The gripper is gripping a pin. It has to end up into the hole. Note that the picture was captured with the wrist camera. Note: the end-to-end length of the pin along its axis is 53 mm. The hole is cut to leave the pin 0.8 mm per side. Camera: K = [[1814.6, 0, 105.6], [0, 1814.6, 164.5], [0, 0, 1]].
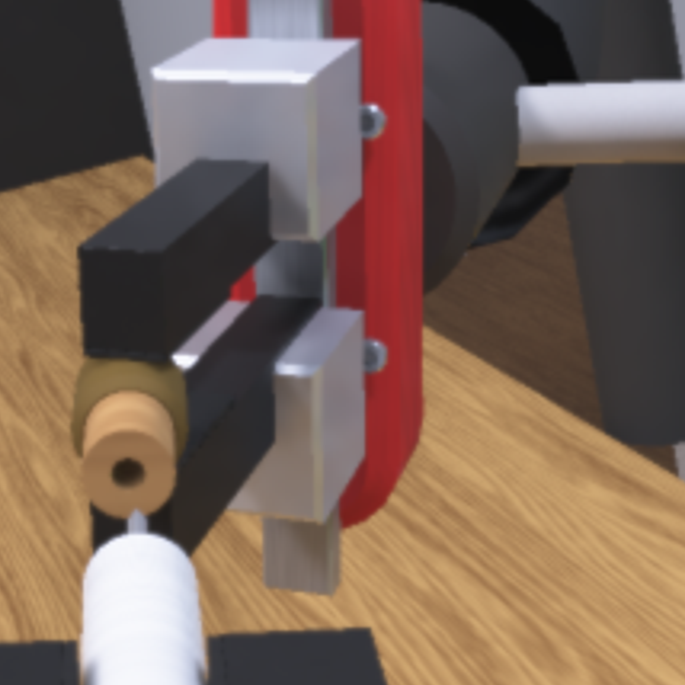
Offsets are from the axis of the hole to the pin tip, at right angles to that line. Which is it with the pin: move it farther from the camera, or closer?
Move it closer to the camera, 0.7 mm.
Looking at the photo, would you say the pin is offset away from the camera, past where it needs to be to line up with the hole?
Yes
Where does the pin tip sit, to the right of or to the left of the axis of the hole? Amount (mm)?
right, 0.9 mm
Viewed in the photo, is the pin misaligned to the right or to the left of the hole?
Right
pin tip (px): (136, 510)
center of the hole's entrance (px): (128, 474)
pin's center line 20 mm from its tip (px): (141, 609)
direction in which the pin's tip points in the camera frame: [0.00, -0.23, 0.97]
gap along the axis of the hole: 7.0 mm
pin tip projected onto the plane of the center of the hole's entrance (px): (137, 481)
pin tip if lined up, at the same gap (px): (127, 503)
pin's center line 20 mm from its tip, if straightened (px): (135, 610)
